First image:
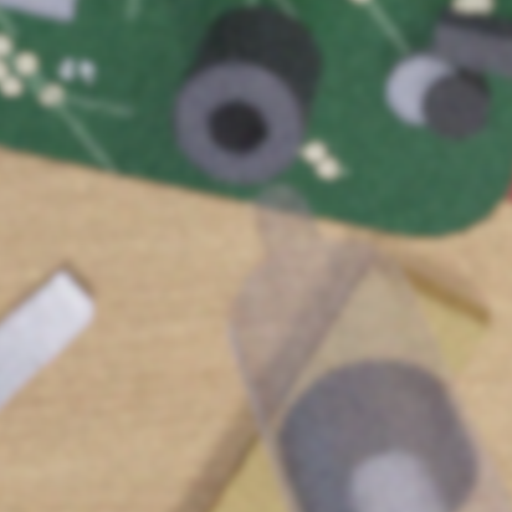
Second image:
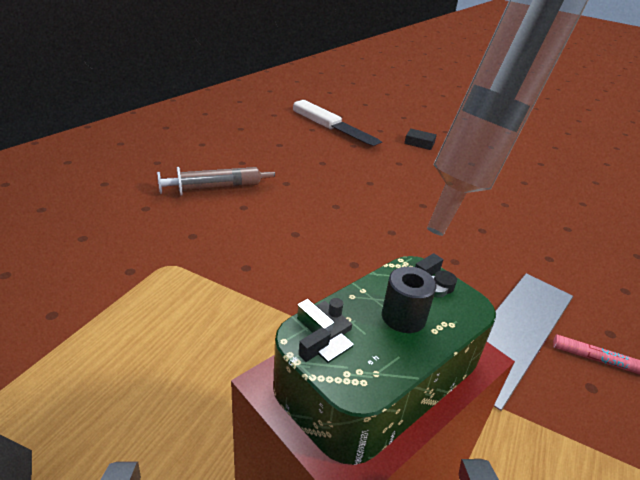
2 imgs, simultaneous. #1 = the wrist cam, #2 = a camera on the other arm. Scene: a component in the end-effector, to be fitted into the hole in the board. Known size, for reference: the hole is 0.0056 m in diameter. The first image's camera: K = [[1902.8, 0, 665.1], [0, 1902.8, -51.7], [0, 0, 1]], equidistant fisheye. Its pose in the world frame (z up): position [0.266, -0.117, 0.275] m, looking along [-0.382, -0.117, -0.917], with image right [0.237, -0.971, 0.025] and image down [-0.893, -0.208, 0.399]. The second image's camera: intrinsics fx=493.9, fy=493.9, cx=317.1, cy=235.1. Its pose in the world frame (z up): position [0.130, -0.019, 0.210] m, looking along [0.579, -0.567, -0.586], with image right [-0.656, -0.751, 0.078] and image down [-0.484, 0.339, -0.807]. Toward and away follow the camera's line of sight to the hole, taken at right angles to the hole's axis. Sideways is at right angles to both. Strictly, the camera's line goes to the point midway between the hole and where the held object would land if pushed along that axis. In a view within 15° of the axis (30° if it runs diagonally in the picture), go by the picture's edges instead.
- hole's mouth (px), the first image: (237, 127)
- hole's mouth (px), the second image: (412, 280)
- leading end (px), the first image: (277, 206)
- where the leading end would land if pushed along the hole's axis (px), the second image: (424, 270)
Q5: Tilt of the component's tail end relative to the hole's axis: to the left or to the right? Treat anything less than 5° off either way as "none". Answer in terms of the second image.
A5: right
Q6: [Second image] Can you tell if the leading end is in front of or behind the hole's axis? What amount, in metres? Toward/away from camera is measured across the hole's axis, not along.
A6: 0.005 m behind
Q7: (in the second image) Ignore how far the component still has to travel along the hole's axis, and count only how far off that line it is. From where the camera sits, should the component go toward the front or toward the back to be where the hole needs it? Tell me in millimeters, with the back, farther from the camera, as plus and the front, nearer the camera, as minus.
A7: -5 mm
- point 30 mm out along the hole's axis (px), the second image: (439, 175)
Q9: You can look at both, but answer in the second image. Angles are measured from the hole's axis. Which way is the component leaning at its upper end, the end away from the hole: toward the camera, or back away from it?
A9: Back away from it
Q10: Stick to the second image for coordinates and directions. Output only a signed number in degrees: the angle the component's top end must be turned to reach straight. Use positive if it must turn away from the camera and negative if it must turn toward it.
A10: -19
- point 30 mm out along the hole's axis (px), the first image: (169, 320)
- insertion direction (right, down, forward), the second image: [-0.08, 0.81, 0.59]
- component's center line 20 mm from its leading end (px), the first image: (337, 357)
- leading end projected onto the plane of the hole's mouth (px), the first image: (299, 133)
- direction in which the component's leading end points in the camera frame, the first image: [-0.38, -0.45, 0.81]
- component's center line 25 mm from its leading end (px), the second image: (482, 134)
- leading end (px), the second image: (435, 231)
